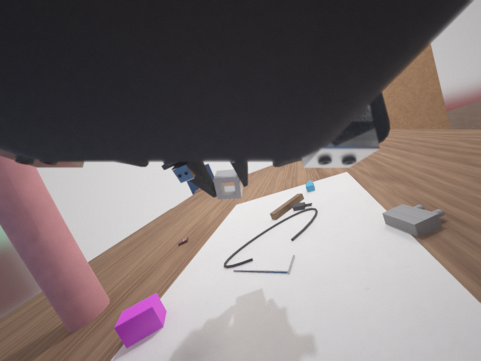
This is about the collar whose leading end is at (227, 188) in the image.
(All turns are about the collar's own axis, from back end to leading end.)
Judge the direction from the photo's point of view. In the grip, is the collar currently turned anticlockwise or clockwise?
Clockwise
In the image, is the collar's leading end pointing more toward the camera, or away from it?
Toward
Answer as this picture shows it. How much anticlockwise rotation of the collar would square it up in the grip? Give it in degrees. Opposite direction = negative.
+18
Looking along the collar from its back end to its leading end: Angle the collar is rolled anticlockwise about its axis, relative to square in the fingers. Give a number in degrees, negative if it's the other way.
+18
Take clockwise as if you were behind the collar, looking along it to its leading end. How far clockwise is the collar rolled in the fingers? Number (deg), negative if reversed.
-18
